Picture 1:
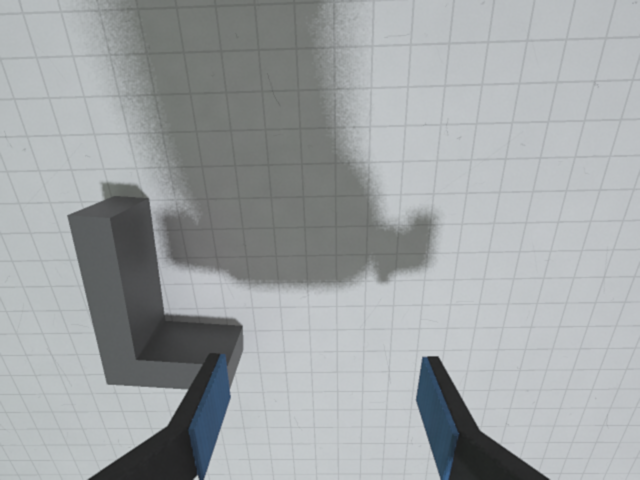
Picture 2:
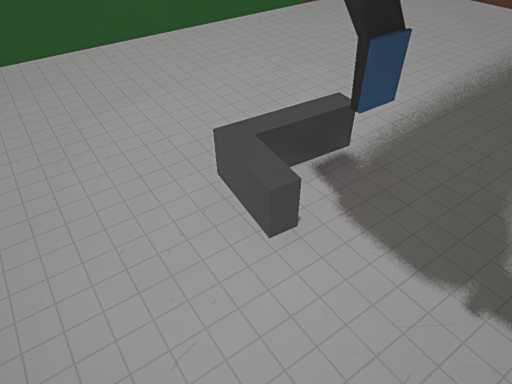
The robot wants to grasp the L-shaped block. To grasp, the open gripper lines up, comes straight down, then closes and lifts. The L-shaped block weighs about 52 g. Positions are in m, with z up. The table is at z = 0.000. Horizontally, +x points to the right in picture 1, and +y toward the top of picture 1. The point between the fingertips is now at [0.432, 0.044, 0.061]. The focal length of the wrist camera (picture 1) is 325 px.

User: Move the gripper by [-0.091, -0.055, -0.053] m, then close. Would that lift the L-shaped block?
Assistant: No.

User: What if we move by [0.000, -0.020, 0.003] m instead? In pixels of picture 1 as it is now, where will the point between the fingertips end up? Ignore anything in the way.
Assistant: [322, 429]

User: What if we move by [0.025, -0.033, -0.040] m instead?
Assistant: [374, 367]

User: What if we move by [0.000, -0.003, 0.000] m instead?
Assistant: [323, 384]

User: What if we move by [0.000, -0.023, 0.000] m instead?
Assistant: [321, 426]

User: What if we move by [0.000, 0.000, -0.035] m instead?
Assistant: [323, 315]

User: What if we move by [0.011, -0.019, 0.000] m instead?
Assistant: [354, 418]

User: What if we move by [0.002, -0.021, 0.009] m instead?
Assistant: [327, 449]
